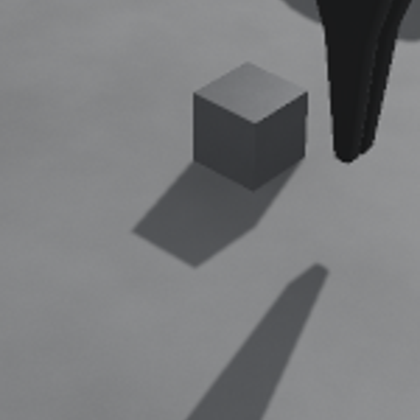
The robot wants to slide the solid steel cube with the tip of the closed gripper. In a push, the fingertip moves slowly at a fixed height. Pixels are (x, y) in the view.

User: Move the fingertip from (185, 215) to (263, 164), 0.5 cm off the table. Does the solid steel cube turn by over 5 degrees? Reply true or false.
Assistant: true
